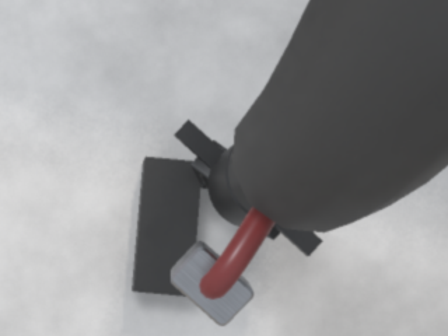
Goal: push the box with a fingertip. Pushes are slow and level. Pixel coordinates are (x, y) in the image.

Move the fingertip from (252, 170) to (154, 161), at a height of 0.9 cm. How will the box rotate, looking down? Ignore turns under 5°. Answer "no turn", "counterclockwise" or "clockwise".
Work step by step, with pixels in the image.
In the image, it goes mostly left.
The center of mass is at (166, 227).
The push's line passes above the center of mass.
Pushing left, above the center of mass, turns it counterclockwise.
Answer: counterclockwise
